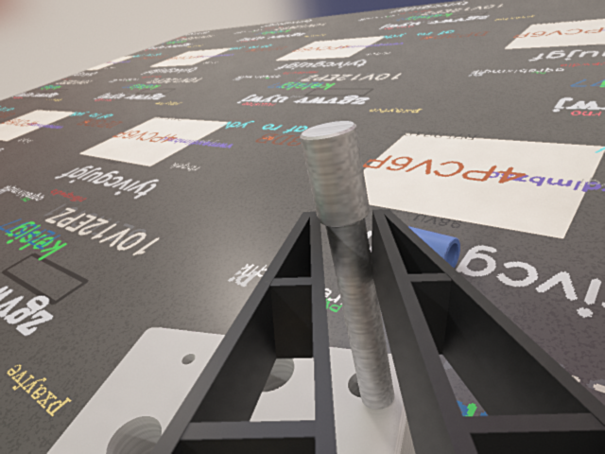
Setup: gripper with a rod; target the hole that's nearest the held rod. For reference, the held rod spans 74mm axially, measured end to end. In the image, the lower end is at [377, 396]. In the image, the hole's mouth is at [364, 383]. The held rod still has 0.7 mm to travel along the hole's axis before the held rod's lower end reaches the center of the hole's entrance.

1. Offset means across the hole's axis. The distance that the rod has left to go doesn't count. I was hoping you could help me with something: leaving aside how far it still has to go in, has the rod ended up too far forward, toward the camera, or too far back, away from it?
forward
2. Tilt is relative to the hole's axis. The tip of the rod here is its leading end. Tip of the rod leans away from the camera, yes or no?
No
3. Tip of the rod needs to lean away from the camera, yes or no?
Yes
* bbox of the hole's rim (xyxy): [347, 370, 380, 397]
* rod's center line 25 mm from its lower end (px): [363, 321]
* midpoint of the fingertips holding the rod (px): [345, 240]
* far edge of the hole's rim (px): [361, 370]
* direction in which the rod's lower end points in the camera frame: [0.21, 0.89, 0.40]
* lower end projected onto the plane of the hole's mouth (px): [378, 398]
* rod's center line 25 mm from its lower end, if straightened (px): [365, 330]
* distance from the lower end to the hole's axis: 6.3 mm
